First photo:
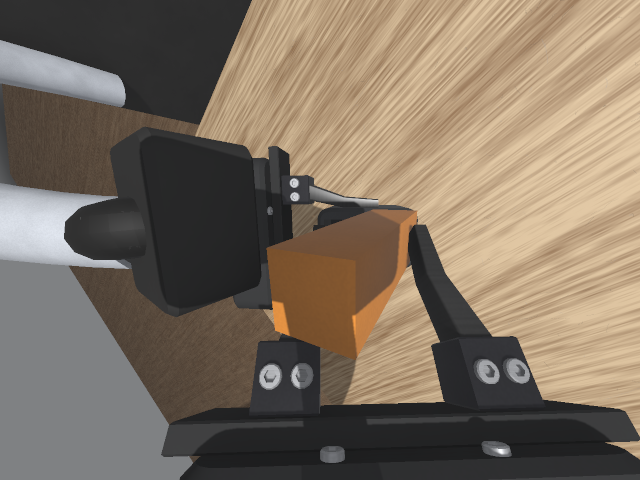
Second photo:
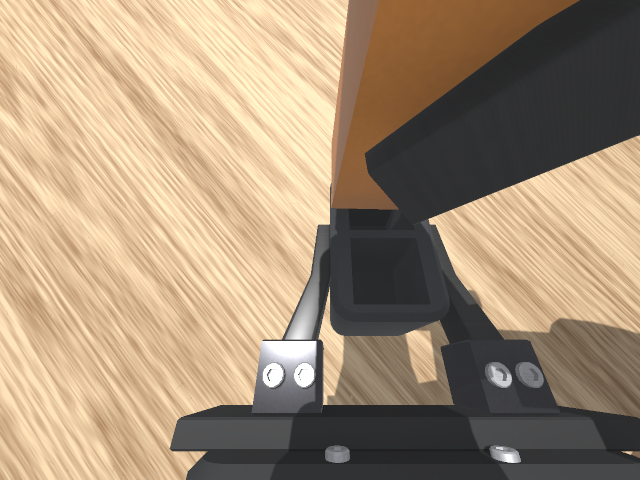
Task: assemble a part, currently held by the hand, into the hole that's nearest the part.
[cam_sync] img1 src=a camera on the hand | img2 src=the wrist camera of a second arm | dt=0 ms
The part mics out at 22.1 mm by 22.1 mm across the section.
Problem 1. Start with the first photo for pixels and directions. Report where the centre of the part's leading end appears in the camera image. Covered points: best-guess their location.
(394, 230)
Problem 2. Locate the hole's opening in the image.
(386, 239)
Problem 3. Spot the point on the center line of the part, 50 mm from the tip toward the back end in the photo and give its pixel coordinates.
(360, 258)
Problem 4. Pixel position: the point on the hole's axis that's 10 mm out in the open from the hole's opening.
(388, 242)
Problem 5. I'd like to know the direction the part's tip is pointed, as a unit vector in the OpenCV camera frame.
[0.48, -0.23, 0.85]
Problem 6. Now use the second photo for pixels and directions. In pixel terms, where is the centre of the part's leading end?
(364, 177)
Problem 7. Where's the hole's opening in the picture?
(378, 204)
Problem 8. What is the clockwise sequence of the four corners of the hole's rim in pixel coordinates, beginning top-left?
(347, 181), (403, 181), (414, 229), (349, 229)
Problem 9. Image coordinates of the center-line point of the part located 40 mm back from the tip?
(418, 69)
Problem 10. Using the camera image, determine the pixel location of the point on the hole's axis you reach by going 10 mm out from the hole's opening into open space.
(384, 185)
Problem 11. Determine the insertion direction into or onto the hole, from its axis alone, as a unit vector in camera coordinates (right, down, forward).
[0.00, 0.48, 0.88]
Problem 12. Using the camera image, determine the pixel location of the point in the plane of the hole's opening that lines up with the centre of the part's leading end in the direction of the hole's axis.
(360, 198)
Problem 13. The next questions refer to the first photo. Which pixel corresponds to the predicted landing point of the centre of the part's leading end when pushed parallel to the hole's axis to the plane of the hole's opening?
(391, 227)
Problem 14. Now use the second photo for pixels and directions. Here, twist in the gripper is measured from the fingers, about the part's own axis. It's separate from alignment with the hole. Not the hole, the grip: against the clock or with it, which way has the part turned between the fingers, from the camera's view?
against
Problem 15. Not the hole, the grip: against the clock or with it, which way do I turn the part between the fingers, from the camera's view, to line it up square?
with
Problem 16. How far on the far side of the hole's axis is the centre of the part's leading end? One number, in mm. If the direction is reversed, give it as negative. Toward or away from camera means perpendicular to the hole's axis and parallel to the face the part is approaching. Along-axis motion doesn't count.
0.5
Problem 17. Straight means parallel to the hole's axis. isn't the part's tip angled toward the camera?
no
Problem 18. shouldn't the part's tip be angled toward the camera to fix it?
yes
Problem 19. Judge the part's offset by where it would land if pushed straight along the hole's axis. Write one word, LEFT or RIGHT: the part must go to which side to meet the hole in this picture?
RIGHT
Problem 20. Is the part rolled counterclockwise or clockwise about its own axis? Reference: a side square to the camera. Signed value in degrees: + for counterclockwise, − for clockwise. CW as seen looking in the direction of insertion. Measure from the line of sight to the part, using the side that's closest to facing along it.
26
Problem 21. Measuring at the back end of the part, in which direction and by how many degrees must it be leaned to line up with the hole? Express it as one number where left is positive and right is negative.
+9°
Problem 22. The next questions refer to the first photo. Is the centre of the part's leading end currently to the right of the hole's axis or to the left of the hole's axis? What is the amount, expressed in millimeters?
right, 2.3 mm
